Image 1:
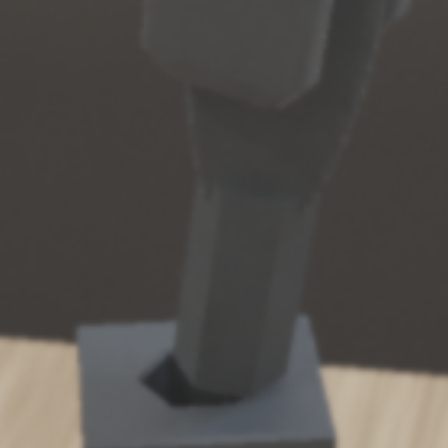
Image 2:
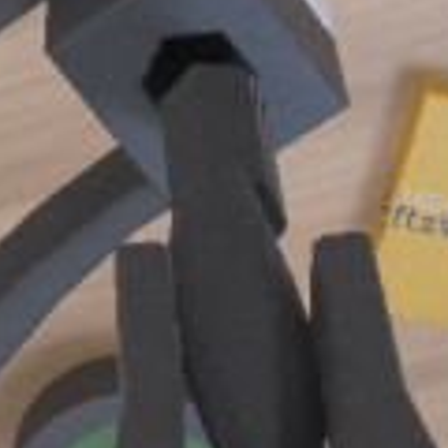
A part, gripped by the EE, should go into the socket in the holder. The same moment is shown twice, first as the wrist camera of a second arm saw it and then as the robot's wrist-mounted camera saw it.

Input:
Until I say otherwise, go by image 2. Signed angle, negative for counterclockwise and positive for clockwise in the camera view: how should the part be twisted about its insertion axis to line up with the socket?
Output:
-13.0°
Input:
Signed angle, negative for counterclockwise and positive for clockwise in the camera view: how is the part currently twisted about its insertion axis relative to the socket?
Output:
13.0°
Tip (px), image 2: (213, 103)
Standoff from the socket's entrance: 1 mm
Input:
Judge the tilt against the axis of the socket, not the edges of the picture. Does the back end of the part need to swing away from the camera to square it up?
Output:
No
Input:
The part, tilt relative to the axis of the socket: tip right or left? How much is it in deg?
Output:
0.9° left
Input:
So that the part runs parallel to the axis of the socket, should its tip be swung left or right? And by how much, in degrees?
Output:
0.9° right
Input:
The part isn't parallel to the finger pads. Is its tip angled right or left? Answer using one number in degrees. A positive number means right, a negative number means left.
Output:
0.0
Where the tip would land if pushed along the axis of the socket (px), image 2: (212, 100)
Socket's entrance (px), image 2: (197, 80)
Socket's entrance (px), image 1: (200, 376)
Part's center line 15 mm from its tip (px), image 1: (256, 195)
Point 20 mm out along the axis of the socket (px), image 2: (208, 191)
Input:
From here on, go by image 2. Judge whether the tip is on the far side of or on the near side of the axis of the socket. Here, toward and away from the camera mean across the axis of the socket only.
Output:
Far side
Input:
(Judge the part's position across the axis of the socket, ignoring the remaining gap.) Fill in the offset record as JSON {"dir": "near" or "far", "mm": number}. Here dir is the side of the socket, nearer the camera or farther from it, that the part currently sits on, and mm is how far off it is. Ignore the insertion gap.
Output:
{"dir": "far", "mm": 2}
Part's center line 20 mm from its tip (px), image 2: (233, 247)
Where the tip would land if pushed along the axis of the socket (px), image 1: (228, 374)
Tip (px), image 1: (228, 367)
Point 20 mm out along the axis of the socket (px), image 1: (199, 136)
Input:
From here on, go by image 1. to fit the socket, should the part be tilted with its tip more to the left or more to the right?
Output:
right
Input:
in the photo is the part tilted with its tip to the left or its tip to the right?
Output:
left
